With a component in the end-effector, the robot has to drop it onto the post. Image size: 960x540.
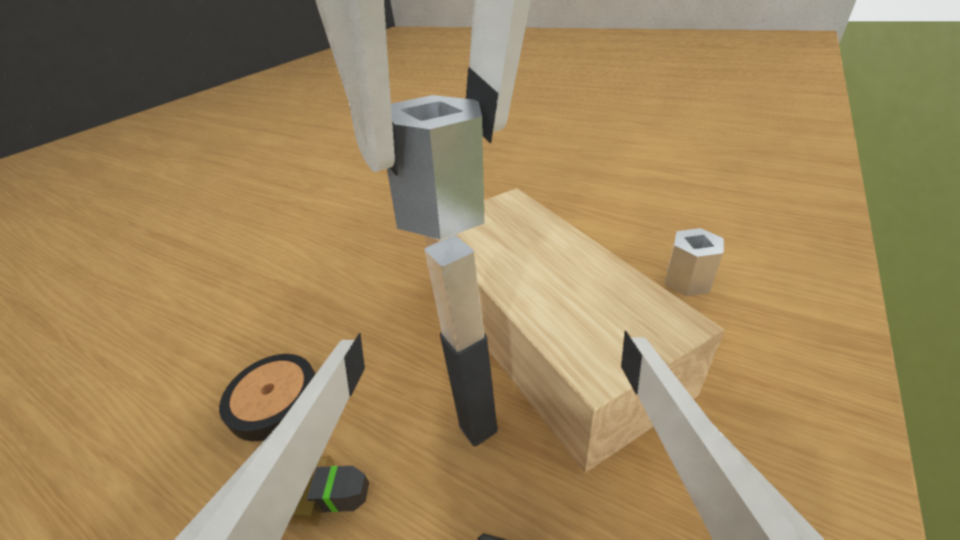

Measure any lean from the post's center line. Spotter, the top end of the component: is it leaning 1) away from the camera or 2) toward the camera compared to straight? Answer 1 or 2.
1
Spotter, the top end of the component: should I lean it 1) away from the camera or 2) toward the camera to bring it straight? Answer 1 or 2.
2
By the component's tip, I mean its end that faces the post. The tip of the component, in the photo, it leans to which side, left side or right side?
left
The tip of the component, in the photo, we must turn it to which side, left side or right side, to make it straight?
right
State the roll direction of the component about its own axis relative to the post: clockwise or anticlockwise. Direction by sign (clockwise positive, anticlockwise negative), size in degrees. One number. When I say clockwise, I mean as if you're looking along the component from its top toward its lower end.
0
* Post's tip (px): [448, 250]
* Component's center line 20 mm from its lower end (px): [435, 153]
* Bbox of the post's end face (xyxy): [423, 234, 475, 266]
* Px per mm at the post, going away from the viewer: 1.8
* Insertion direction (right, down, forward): [0.09, 0.77, 0.63]
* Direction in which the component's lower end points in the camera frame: [0.03, 0.80, 0.60]
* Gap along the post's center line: 13.1 mm
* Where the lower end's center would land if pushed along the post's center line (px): [446, 247]
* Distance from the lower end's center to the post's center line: 1.5 mm
